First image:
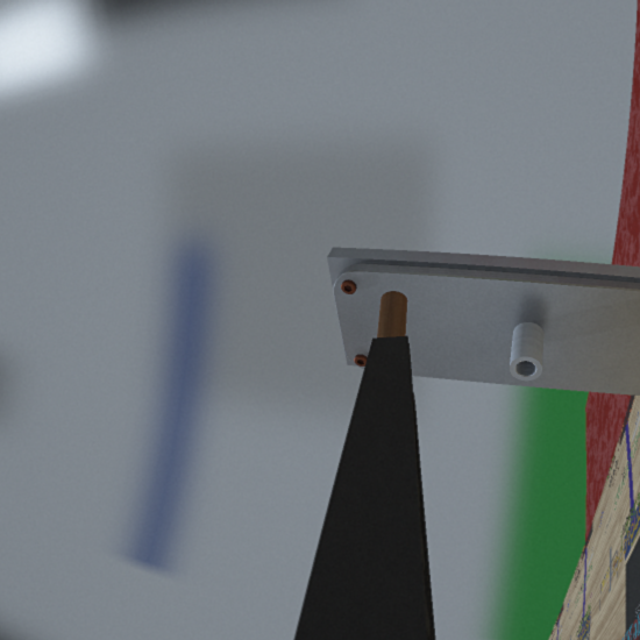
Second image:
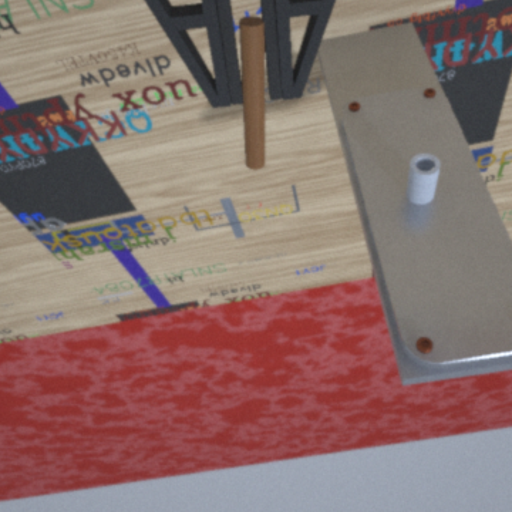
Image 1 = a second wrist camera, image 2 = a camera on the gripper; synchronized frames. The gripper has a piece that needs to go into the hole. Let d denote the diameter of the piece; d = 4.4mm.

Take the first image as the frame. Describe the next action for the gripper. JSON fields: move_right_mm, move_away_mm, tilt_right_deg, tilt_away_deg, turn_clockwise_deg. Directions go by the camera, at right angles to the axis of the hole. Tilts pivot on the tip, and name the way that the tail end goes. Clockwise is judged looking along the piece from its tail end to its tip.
{"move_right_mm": 28.6, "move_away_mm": 44.4, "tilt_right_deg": -10, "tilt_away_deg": -8, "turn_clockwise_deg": 0}
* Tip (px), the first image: (394, 300)
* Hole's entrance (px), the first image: (525, 369)
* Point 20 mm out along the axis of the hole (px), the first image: (520, 426)
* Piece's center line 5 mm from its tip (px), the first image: (392, 323)
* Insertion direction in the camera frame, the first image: [0.21, -0.64, 0.74]
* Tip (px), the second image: (255, 163)
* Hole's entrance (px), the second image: (425, 164)
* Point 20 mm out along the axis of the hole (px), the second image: (433, 113)
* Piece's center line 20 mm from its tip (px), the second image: (253, 79)
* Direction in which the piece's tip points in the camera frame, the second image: [0.00, 0.68, 0.73]
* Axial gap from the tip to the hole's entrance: 36.8 mm
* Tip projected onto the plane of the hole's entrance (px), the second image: (277, 252)
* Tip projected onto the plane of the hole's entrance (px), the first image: (433, 199)
